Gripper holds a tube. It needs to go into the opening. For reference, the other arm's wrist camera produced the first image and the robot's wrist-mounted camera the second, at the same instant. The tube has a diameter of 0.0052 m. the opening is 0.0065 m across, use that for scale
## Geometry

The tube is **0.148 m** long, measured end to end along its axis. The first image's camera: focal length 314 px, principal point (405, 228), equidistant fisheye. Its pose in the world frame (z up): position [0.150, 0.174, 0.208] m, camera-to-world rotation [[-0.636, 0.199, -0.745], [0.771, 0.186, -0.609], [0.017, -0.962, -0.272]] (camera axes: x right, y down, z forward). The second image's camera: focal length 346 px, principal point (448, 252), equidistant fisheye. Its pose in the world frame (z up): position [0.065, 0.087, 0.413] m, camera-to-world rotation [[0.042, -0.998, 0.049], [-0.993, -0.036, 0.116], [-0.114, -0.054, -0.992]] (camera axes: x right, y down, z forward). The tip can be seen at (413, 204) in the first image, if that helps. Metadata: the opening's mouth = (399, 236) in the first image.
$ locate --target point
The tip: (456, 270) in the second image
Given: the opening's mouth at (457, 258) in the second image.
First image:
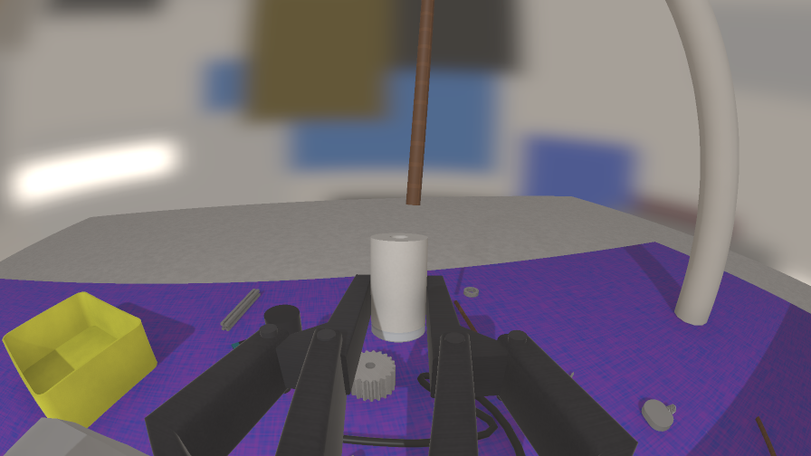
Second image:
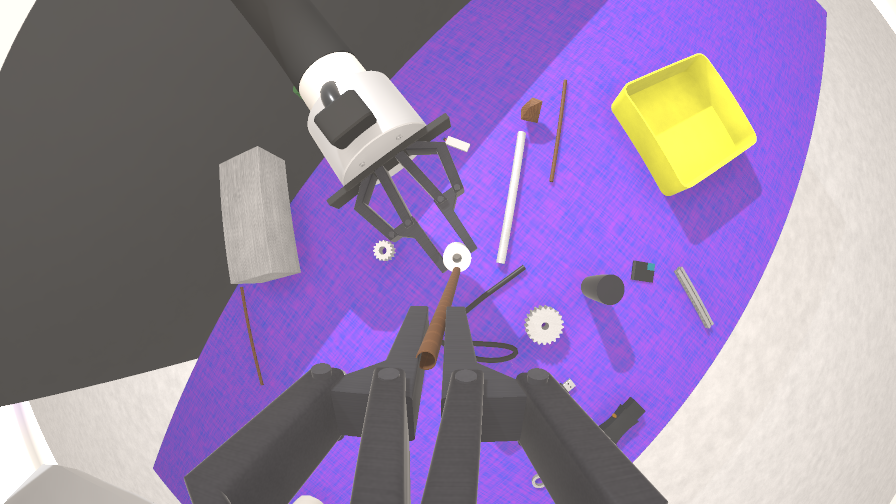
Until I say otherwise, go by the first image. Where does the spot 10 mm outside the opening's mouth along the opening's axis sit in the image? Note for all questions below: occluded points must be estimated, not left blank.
(399, 207)
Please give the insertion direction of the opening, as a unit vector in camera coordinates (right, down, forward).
[-0.02, 0.99, 0.12]
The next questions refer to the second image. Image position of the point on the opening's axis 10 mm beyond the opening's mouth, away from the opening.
(457, 259)
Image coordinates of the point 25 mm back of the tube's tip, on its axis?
(454, 276)
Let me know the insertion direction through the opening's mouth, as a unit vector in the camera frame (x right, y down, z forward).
[0.02, -0.07, 1.00]
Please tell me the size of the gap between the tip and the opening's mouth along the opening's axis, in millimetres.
10.7
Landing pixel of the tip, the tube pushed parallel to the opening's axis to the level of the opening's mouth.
(456, 268)
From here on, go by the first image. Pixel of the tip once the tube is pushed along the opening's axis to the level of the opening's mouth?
(412, 234)
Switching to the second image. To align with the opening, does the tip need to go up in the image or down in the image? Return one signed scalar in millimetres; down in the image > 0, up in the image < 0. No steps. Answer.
-7.2
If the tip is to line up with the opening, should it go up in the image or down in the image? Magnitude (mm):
7.2 mm up
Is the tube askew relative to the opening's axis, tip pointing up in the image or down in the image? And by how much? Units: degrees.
1° up
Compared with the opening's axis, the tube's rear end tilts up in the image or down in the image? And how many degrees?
1° down
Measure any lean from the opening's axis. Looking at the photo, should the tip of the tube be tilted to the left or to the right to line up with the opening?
To the left.
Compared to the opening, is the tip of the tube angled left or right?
Right.
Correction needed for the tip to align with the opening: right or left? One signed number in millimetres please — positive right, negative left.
0.3
